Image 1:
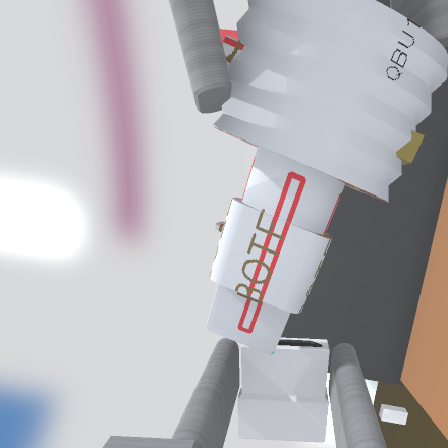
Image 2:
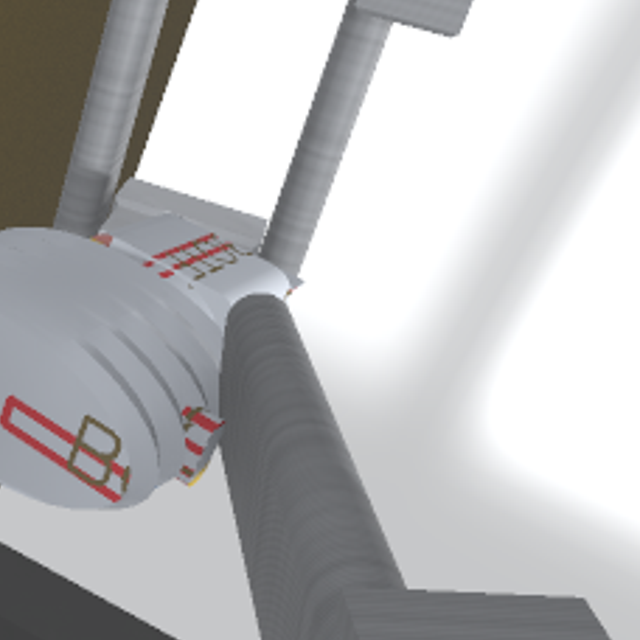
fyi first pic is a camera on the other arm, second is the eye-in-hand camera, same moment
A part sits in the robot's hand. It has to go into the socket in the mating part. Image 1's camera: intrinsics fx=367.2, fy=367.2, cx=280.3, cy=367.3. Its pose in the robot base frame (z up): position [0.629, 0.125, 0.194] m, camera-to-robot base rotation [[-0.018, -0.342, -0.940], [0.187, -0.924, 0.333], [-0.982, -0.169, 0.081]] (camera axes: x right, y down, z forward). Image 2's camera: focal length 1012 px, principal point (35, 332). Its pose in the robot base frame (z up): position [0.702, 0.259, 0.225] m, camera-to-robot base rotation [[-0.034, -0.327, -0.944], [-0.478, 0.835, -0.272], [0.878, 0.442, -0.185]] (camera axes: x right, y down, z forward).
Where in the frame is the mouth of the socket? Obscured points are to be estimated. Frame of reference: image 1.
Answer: (285, 342)
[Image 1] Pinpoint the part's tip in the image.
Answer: (239, 341)
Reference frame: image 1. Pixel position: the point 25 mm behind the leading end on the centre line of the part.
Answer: (264, 271)
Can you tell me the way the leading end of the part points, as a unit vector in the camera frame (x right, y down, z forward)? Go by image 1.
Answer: [-0.35, 0.83, 0.44]
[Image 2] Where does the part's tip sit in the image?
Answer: (248, 261)
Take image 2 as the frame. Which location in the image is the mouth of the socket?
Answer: (164, 275)
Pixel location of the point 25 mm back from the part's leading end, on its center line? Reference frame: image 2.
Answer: (193, 287)
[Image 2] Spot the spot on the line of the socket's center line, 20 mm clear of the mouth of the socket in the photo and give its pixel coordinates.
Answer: (146, 309)
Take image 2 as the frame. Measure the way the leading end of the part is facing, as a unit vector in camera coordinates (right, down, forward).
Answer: [0.56, -0.24, 0.79]
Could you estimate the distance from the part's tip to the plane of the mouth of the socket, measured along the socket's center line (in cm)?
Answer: 0.39
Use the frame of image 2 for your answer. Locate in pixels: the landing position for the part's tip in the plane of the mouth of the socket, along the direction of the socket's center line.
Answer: (250, 255)
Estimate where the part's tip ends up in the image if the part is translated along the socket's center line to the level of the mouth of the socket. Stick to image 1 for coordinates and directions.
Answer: (240, 351)
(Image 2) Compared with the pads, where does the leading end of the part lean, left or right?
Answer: Right
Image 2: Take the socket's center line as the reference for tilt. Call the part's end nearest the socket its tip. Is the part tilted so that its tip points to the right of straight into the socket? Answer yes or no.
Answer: yes
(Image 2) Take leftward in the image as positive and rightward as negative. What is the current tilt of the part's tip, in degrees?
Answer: -19°
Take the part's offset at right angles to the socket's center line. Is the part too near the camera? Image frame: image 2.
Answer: Yes
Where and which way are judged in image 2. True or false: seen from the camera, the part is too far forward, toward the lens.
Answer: True
